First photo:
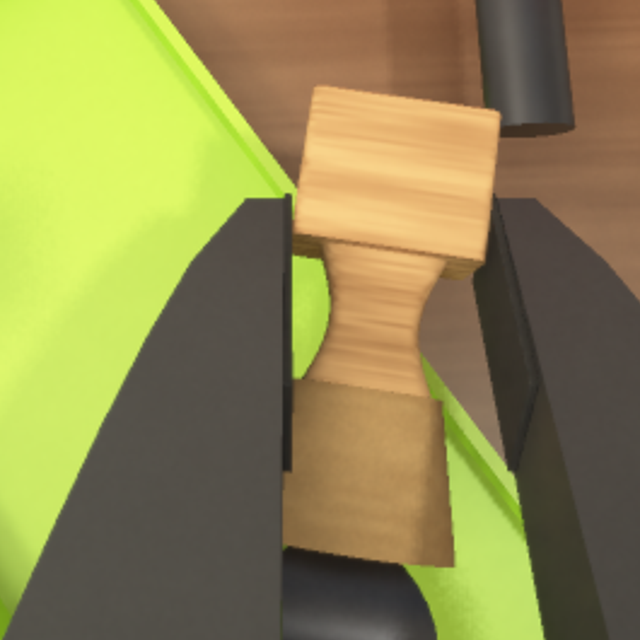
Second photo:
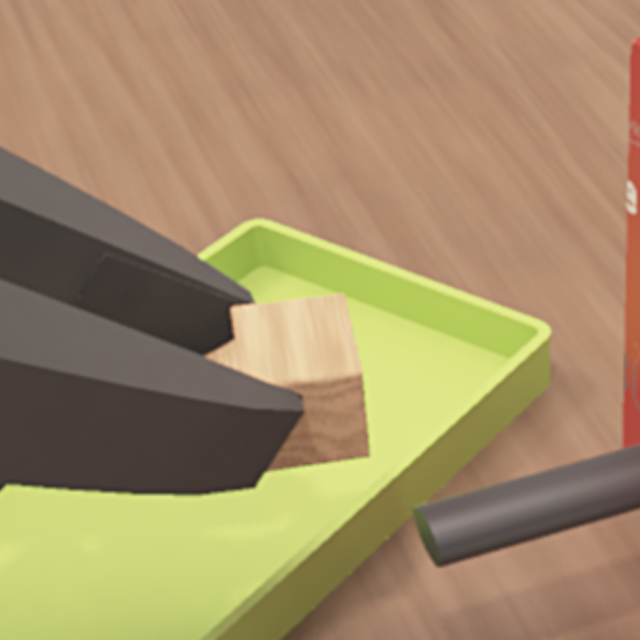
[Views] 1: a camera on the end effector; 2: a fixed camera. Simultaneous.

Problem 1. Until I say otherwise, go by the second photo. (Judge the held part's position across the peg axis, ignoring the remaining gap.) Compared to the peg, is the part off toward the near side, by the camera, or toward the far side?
Toward the far side, 4.8 mm.
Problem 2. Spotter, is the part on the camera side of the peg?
No
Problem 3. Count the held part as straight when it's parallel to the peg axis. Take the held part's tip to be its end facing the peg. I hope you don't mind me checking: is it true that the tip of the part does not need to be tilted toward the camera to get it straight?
Yes
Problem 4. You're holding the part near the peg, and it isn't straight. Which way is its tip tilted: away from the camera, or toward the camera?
toward
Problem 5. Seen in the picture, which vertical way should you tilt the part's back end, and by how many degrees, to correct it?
Down, 6.9°
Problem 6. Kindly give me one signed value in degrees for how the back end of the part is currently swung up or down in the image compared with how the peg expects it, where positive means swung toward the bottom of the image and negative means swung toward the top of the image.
-6.9°
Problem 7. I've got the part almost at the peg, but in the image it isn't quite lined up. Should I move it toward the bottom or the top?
bottom
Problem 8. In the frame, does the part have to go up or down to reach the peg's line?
It has to go down in the frame.
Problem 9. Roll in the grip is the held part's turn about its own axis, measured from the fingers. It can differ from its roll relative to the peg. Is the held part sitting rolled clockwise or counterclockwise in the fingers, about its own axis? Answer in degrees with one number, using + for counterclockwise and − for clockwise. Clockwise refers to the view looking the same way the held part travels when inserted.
0.0
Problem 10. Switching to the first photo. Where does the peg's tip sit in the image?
[530, 130]
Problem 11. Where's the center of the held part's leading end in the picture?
[400, 118]
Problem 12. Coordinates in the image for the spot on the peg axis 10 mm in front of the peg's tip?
[536, 188]
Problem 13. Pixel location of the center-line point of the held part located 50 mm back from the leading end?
[353, 469]
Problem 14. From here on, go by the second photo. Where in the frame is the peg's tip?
[426, 537]
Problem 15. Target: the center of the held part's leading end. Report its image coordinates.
[357, 374]
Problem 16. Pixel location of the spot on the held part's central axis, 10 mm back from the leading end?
[303, 382]
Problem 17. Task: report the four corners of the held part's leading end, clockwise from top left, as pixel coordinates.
[344, 290], [363, 371], [371, 460], [352, 377]
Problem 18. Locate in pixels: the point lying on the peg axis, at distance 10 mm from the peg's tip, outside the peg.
[375, 552]
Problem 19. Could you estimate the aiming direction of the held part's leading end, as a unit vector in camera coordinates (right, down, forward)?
[0.97, -0.15, 0.21]
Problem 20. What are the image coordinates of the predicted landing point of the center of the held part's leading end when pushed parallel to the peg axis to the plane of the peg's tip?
[375, 370]
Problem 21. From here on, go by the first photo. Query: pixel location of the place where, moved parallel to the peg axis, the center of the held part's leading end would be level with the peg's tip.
[398, 96]
